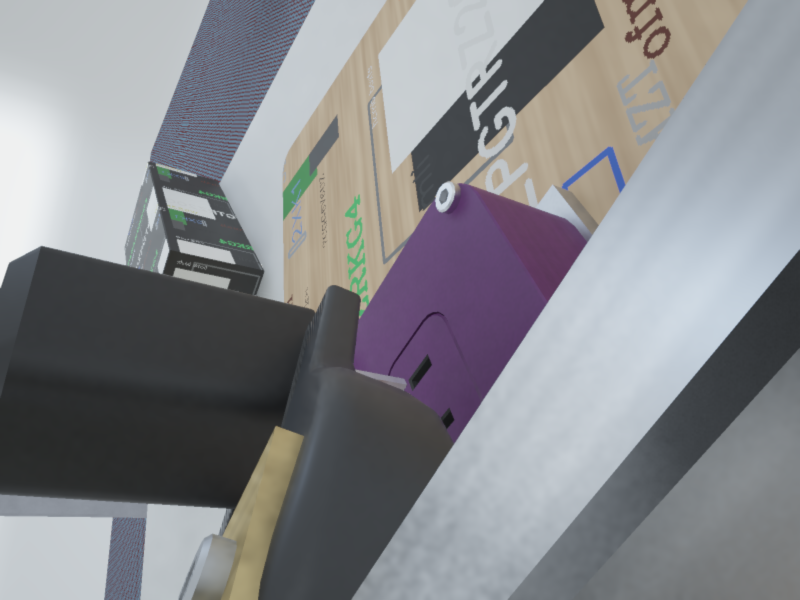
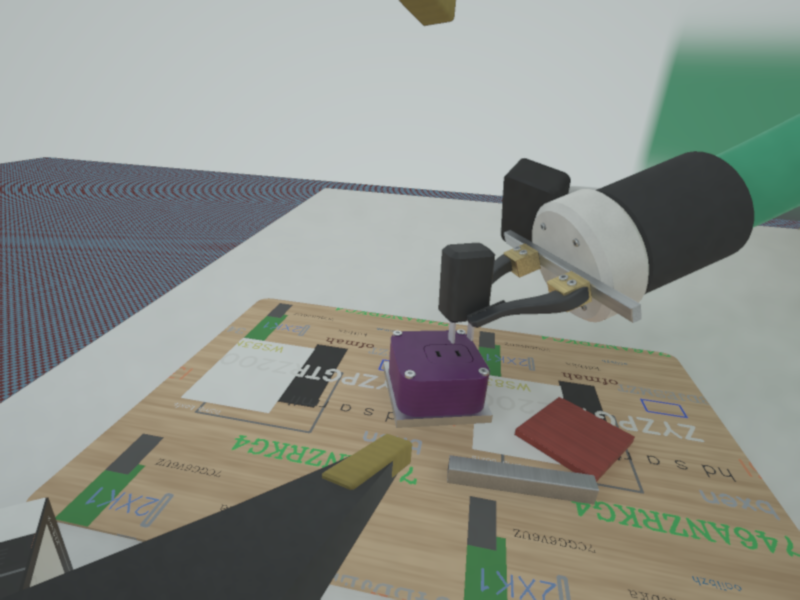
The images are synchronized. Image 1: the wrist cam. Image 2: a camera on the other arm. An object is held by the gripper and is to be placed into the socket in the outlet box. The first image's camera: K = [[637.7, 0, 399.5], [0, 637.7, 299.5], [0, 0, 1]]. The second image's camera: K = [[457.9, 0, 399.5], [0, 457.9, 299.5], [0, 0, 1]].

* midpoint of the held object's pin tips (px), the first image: [410, 421]
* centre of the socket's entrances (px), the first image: [430, 398]
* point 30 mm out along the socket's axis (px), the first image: [275, 378]
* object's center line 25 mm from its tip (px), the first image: [268, 399]
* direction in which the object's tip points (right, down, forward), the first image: [0.84, 0.22, 0.49]
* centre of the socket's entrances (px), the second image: [448, 353]
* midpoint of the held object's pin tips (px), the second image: [460, 340]
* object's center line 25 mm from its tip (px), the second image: [463, 304]
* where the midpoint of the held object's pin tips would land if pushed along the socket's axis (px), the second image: [459, 351]
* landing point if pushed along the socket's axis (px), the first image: [450, 425]
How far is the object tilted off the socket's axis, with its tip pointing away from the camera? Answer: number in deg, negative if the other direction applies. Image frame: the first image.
-1
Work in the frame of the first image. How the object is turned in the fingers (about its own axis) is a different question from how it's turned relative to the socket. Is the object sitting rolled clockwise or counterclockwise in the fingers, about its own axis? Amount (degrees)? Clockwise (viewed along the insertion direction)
1 degree counterclockwise
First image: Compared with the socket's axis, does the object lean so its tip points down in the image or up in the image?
down
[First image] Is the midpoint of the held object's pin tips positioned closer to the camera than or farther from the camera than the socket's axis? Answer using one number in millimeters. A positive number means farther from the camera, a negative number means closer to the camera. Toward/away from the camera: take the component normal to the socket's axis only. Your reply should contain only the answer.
-7.0
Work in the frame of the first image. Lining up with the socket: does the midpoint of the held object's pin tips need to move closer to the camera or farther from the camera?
farther
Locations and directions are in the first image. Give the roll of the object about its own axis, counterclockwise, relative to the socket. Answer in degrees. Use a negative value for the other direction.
+8
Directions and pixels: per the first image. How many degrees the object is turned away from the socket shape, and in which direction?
8° counterclockwise
